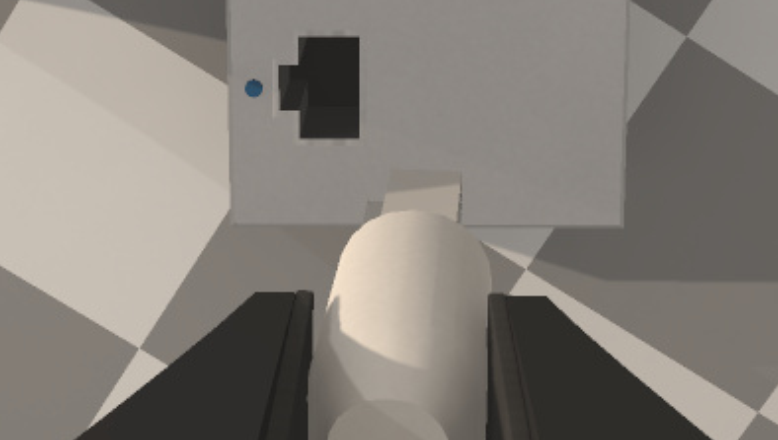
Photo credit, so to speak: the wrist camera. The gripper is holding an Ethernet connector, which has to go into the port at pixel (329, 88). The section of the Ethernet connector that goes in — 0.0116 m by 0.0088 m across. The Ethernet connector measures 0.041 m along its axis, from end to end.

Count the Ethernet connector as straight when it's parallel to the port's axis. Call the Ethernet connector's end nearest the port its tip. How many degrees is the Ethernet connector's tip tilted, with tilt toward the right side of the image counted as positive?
4.3°
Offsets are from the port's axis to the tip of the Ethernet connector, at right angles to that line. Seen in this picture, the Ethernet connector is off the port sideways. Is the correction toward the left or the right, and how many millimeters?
Toward the left, 10.6 mm
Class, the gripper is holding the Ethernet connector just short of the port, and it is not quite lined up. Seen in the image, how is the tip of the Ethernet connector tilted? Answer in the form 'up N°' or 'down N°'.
up 4.7°
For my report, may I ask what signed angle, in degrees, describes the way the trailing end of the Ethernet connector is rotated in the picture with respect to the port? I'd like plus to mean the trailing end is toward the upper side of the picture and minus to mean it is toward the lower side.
-4.7°
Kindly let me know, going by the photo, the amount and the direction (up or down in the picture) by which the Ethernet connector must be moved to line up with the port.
Up, 6.7 mm
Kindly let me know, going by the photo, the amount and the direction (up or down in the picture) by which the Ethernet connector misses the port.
Down, 6.7 mm
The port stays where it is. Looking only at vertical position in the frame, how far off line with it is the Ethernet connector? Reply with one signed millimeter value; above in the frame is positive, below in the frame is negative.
-6.7 mm
